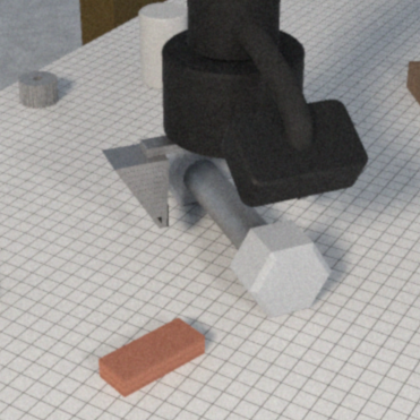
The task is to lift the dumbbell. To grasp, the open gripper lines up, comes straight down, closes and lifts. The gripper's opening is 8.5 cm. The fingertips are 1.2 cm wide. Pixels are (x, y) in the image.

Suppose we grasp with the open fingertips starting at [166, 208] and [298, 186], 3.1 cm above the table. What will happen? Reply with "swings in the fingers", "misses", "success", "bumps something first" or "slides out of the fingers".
slides out of the fingers
